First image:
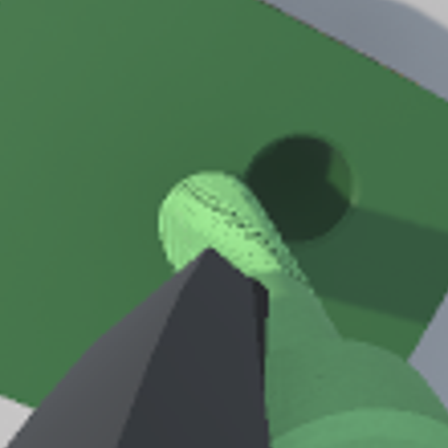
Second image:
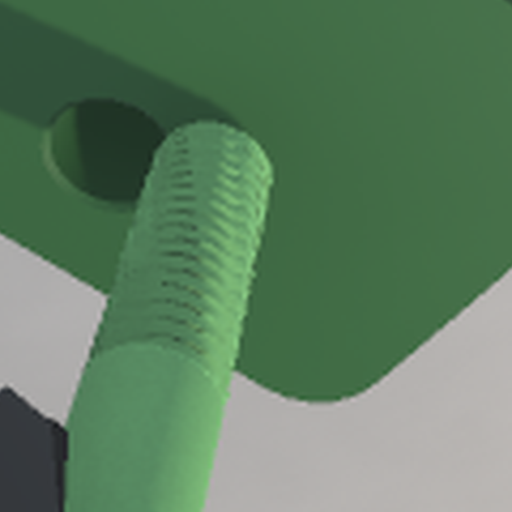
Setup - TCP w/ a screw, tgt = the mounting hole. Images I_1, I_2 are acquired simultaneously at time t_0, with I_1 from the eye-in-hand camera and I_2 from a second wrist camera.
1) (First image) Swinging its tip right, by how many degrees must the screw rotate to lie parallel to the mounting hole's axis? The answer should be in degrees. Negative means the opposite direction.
-1
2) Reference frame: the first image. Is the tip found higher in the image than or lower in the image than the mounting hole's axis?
lower
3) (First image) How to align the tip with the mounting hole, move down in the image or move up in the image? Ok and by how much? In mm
up, 2.6 mm
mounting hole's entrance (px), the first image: (301, 192)
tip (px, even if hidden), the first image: (209, 219)
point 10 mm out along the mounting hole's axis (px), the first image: (317, 211)
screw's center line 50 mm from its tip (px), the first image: (273, 364)
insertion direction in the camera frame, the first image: [-0.22, -0.22, 0.95]
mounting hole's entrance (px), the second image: (108, 156)
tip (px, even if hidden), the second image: (213, 168)
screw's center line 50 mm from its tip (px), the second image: (135, 459)
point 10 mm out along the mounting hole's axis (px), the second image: (90, 200)
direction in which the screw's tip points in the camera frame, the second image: [0.24, -0.64, 0.73]
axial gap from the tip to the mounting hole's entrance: 2.6 mm
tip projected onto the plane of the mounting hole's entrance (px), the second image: (216, 157)
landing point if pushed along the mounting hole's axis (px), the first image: (207, 214)
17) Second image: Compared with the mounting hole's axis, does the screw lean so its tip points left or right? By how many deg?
left, 1 deg
